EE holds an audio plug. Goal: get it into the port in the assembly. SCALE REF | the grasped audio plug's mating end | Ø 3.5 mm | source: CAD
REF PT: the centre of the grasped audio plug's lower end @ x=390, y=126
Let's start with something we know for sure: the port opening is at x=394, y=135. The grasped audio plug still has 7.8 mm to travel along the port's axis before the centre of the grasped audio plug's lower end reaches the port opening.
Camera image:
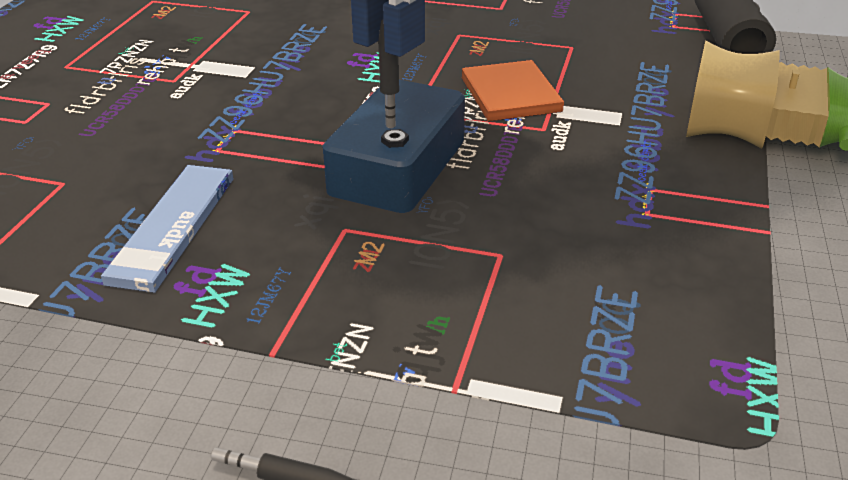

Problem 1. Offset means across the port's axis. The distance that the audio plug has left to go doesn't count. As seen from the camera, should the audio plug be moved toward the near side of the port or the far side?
far
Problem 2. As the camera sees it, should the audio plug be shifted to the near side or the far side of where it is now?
the far side
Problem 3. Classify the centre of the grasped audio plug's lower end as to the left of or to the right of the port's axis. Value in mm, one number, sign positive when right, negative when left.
-1.3
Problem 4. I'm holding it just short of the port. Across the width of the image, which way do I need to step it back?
To the right.
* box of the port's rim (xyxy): [389, 132, 400, 138]
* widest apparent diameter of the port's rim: 11 px
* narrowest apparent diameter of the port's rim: 6 px
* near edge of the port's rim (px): x=394, y=138
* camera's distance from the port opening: 32.6 cm
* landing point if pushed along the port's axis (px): x=391, y=146
